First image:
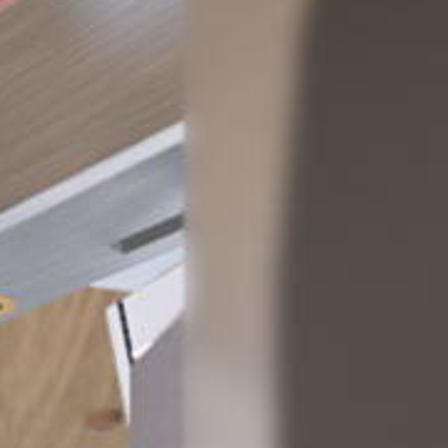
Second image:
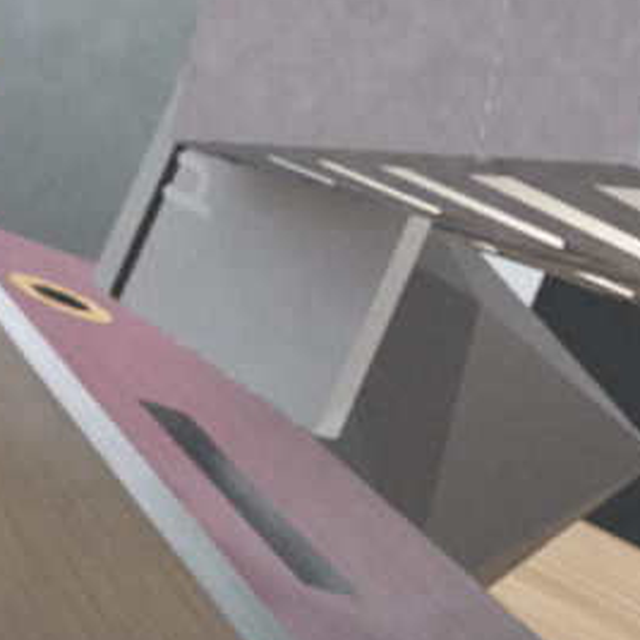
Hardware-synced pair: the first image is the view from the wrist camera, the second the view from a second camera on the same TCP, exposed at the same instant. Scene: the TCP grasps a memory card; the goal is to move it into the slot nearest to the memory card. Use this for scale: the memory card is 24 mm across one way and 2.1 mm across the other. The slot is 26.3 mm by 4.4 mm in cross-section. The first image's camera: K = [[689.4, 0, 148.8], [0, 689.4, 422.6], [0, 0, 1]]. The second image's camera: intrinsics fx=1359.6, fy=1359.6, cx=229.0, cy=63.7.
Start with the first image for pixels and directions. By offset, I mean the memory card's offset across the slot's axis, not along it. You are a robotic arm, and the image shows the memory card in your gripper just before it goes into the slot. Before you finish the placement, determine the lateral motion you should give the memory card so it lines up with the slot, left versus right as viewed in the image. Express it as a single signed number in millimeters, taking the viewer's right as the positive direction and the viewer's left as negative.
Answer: +5.9 mm

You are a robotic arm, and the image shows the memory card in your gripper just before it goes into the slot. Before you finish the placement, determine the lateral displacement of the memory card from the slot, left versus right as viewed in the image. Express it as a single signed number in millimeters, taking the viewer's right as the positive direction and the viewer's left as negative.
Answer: -5.9 mm

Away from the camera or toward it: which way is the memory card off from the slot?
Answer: away

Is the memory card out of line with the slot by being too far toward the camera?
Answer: No

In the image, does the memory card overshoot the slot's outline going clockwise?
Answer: No.
